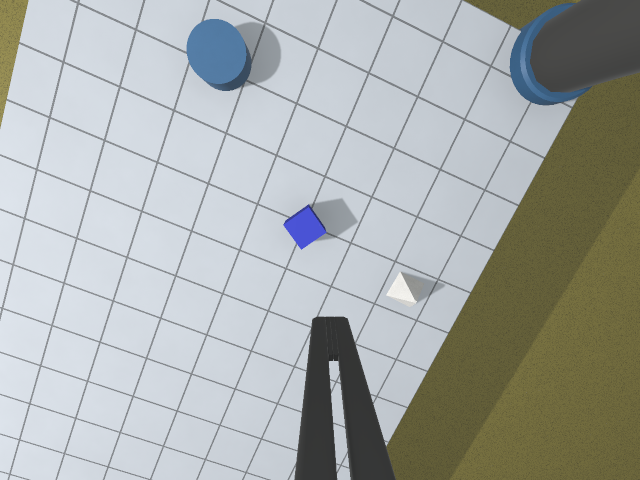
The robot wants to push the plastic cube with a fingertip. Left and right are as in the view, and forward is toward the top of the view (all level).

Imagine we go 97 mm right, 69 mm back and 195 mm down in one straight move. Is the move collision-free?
No
